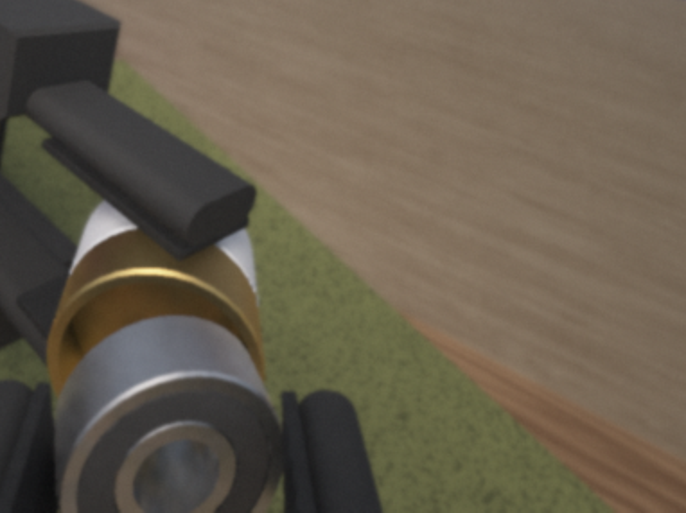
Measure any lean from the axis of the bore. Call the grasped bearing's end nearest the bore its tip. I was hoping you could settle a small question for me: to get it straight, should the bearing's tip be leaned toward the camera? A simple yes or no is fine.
Yes

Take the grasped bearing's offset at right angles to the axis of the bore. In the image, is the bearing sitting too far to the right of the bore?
Yes

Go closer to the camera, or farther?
Farther.

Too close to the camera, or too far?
Too close.

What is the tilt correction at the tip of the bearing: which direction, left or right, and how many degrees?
Right, 17°

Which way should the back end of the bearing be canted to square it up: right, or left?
It should be canted left.

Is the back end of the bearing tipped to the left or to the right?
right
